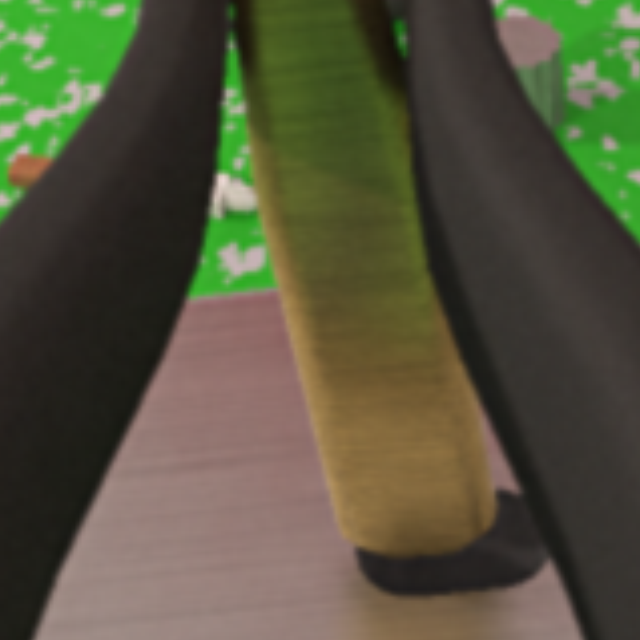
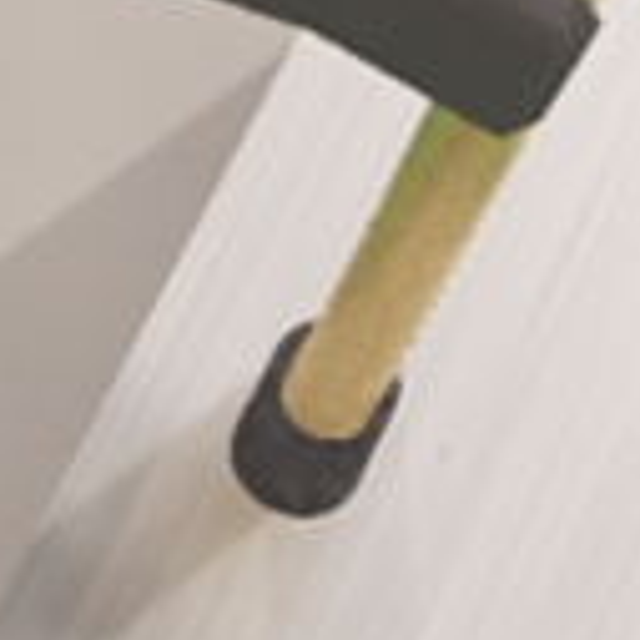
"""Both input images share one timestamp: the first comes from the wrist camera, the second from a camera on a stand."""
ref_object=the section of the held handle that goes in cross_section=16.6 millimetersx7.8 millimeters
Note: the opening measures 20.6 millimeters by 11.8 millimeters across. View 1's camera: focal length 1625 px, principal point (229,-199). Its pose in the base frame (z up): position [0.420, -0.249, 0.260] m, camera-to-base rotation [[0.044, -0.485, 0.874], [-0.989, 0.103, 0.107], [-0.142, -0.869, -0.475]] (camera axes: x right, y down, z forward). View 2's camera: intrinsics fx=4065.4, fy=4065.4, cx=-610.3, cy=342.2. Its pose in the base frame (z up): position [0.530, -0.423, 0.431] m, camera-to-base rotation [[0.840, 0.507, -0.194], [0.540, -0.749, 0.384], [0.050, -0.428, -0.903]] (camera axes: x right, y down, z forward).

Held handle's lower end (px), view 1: (421,534)
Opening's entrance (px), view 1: (453,541)
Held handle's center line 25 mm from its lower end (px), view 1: (386,372)
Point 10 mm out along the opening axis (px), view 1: (445,477)
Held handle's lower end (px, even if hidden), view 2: (337,384)
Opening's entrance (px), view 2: (316,416)
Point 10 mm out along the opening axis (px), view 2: (345,368)
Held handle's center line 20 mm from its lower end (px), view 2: (398,271)
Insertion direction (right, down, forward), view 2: [-0.05, 0.43, 0.90]
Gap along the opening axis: 1.2 mm
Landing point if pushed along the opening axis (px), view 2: (334,389)
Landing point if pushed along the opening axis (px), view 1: (422,542)
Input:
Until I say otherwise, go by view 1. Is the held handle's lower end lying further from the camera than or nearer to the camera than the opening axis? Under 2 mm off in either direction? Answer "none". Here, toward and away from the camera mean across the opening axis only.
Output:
none
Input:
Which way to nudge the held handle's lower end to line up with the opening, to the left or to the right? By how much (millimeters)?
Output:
3.2 mm right
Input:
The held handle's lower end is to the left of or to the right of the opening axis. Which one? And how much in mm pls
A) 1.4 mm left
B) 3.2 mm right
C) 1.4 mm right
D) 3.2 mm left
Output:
D
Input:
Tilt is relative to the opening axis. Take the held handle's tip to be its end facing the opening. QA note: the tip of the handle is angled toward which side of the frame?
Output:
Right
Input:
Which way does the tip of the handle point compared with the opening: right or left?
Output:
Right
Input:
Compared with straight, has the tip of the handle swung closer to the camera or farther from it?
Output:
farther
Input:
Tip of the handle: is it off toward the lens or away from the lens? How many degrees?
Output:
Away from the lens, 1.6°
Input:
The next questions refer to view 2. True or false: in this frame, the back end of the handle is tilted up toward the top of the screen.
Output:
True
